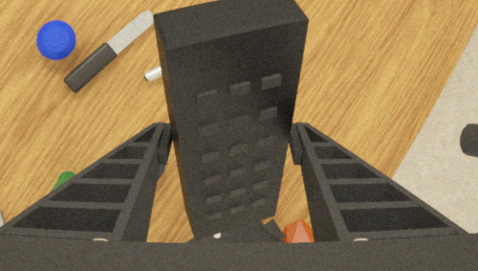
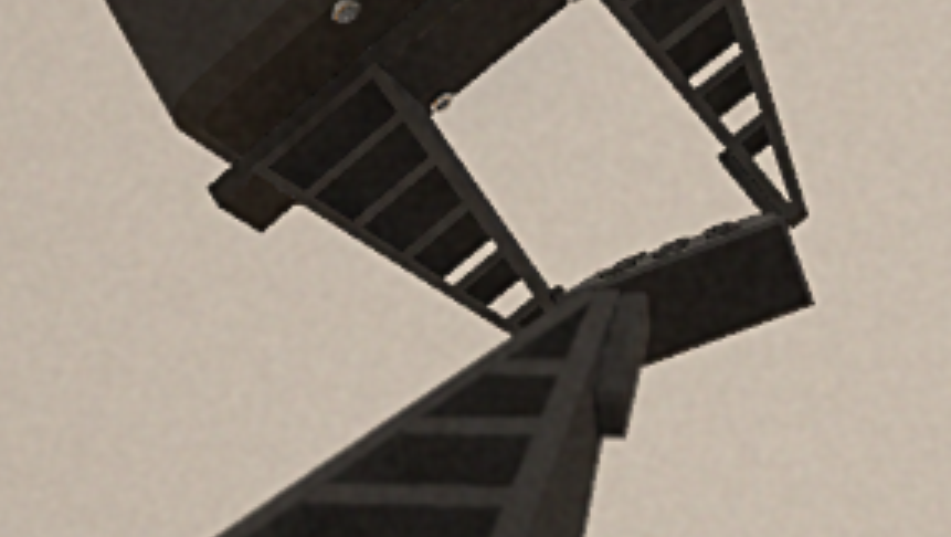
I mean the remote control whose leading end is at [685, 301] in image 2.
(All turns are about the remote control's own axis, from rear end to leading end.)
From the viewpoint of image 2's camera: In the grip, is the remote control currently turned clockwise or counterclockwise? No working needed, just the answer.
clockwise
